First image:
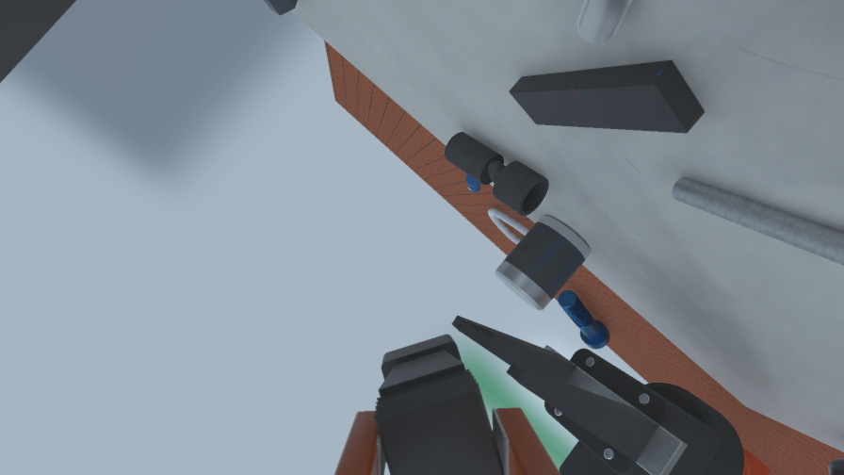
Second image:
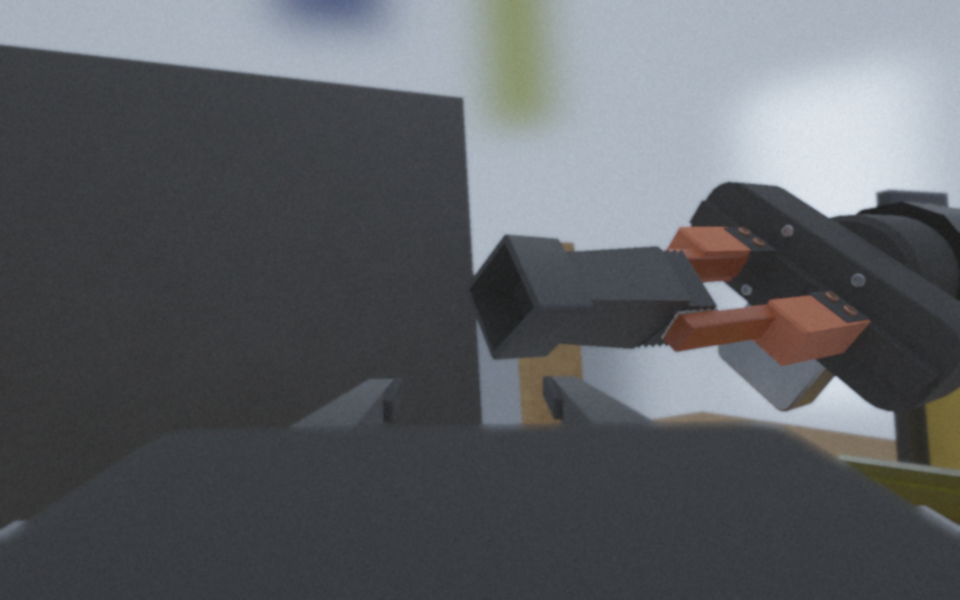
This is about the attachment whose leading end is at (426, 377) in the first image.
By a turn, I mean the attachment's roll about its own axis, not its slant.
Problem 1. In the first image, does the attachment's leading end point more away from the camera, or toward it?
away

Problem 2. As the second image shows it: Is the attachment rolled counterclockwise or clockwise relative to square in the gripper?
clockwise

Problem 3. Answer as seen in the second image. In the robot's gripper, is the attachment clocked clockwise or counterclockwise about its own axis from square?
clockwise
